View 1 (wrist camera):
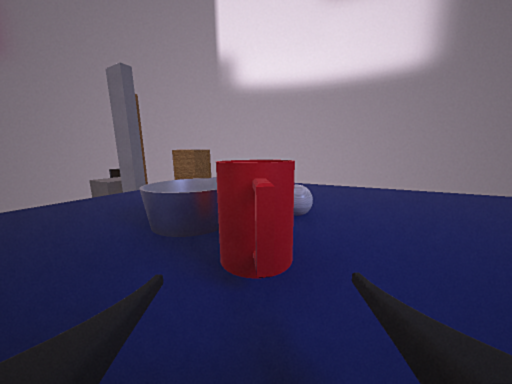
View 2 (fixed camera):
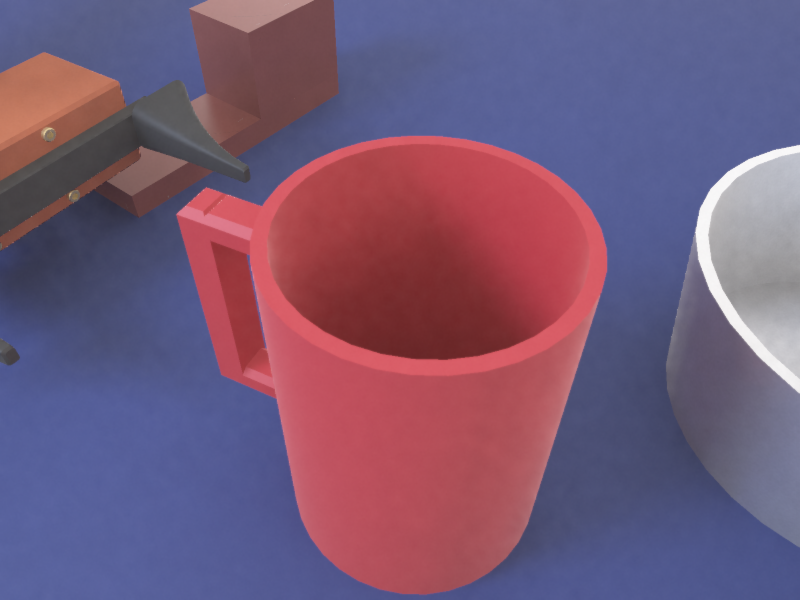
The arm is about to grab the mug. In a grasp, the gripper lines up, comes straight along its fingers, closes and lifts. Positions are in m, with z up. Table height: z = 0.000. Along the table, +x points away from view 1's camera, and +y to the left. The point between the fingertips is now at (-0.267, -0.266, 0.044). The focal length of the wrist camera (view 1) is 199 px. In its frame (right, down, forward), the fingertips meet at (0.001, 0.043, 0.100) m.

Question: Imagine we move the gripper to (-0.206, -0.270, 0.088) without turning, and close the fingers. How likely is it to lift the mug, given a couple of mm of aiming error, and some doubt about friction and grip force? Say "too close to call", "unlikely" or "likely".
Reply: too close to call

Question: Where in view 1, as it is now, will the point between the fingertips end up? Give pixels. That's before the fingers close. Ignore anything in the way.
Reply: (261, 176)

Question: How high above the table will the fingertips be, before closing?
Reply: 0.088 m

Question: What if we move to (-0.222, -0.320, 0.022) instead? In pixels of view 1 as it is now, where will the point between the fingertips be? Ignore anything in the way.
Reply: (329, 265)
